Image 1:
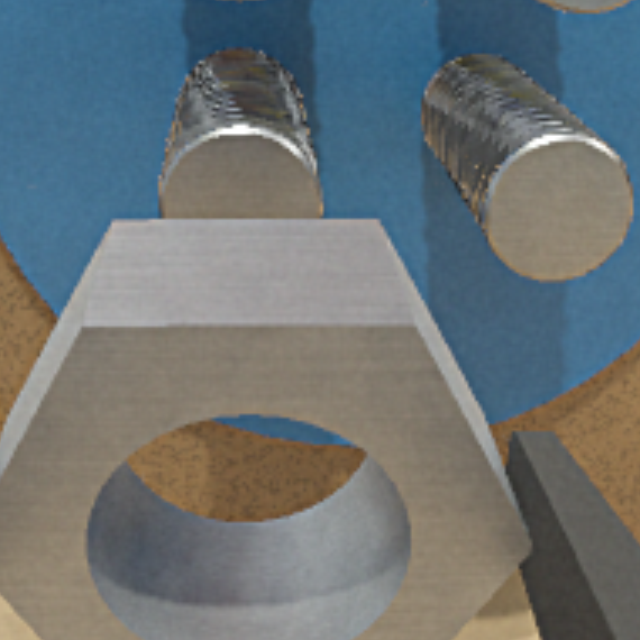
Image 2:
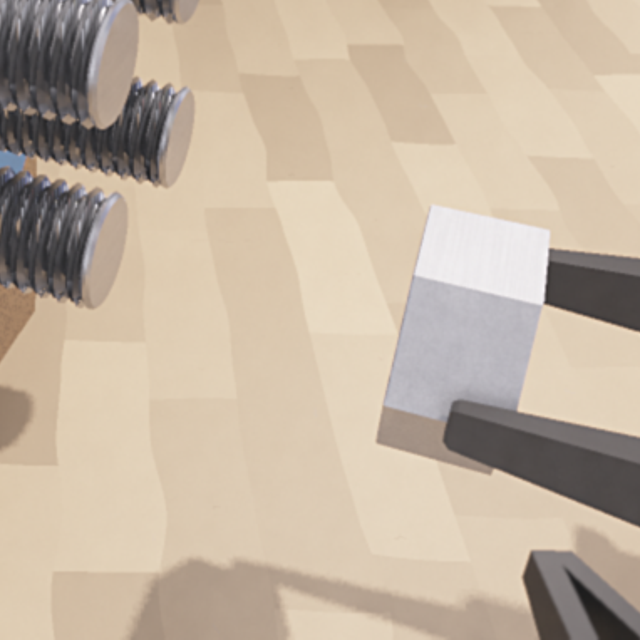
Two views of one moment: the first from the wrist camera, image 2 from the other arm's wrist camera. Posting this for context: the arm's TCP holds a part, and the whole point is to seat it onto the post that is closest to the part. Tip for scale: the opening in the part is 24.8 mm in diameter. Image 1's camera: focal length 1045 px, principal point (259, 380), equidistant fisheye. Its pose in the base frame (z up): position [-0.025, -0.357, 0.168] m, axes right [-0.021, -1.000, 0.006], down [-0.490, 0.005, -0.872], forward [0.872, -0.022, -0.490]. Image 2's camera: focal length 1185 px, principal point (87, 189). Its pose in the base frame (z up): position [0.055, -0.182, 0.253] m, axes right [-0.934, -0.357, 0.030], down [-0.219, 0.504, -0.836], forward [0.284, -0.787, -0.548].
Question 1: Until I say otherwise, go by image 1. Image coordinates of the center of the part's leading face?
(245, 415)

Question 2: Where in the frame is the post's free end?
(240, 206)

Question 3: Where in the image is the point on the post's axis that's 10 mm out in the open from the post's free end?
(240, 232)

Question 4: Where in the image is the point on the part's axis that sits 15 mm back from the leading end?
(248, 512)

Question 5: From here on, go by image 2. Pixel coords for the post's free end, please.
(109, 252)

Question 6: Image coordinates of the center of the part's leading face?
(402, 325)

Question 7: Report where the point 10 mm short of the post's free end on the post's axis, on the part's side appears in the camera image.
(158, 264)

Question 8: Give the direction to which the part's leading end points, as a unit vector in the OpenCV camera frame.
[-0.93, -0.22, 0.28]

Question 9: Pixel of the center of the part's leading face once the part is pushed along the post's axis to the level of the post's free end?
(109, 252)

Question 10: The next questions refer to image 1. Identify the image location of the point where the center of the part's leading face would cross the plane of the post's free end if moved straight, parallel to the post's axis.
(241, 207)
